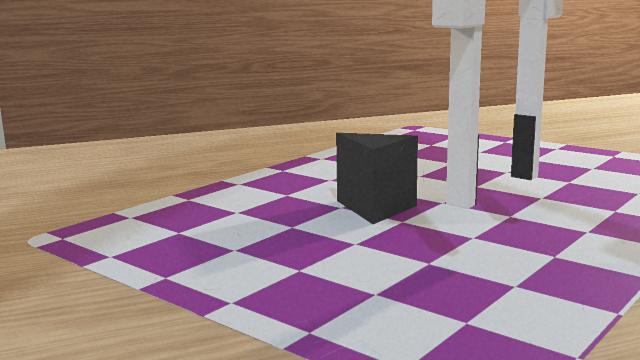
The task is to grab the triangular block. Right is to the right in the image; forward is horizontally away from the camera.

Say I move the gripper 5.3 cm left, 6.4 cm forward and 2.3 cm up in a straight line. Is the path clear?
Yes.
